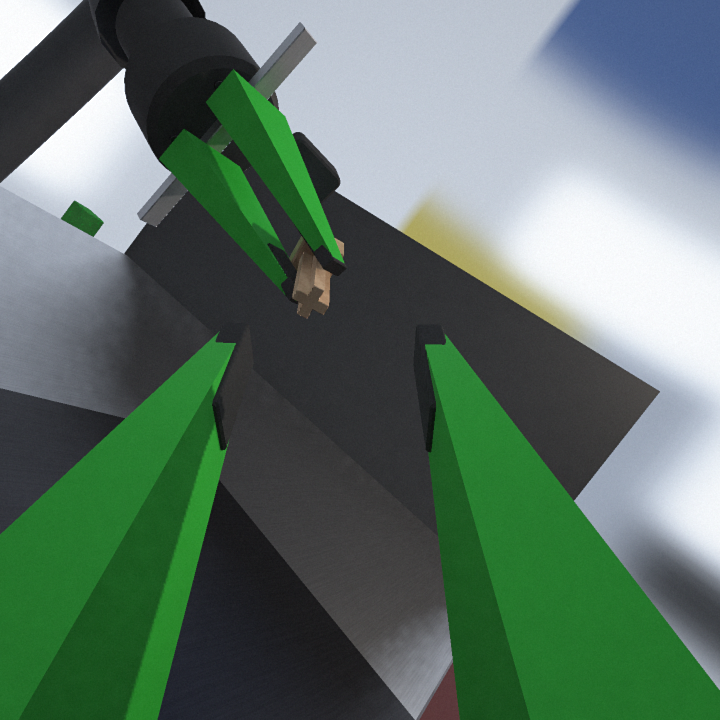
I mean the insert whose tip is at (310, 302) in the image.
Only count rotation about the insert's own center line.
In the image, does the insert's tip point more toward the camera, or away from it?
toward
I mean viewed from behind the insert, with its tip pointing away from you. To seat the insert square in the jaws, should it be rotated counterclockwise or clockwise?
counterclockwise
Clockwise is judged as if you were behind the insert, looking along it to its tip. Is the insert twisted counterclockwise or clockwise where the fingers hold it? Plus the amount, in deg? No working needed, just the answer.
15° clockwise
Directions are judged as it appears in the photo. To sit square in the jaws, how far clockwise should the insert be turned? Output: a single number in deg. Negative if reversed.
15
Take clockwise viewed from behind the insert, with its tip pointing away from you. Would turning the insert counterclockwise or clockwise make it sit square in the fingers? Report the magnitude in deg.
15° counterclockwise
